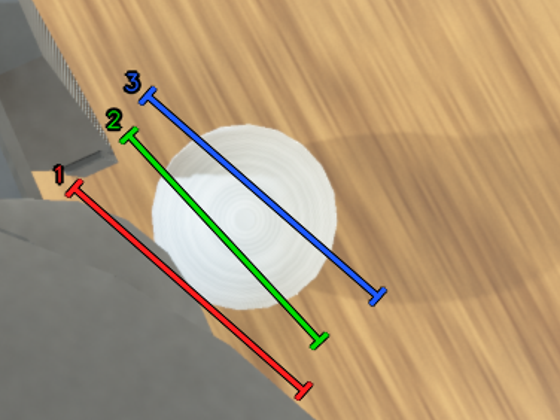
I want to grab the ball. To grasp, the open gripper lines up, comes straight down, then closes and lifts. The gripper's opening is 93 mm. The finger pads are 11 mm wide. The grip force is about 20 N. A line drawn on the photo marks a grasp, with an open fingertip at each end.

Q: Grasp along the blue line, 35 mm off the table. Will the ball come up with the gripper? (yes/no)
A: yes
